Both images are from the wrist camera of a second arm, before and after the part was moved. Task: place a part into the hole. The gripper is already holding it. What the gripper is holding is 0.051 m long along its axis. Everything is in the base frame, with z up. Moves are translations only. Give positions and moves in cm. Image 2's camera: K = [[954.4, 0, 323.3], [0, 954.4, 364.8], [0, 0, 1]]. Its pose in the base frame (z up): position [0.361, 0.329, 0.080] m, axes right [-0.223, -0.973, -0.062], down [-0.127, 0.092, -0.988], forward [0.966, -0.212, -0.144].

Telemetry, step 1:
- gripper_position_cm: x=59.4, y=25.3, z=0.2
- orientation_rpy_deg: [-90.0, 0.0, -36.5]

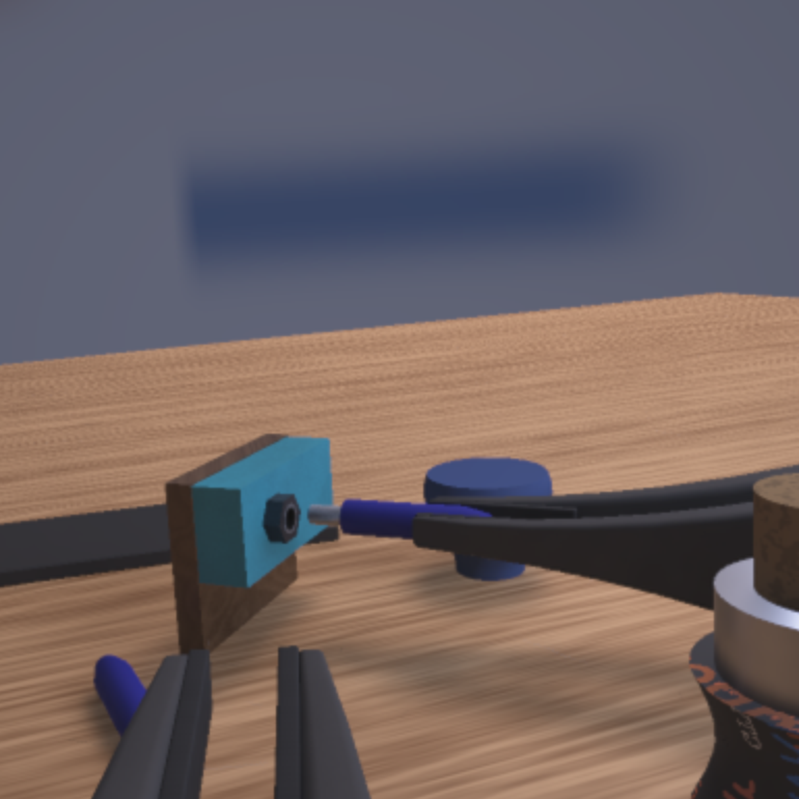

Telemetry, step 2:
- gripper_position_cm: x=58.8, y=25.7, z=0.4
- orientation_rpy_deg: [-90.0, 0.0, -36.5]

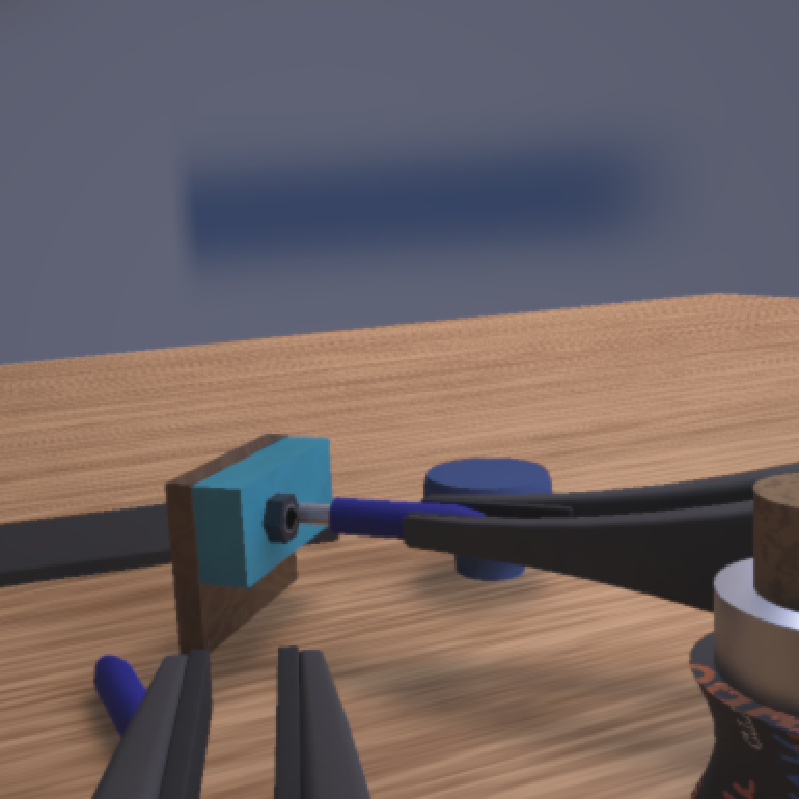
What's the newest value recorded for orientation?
[-90.0, 0.0, -36.5]
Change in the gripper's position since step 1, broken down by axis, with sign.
x=-0.6, y=0.4, z=0.2
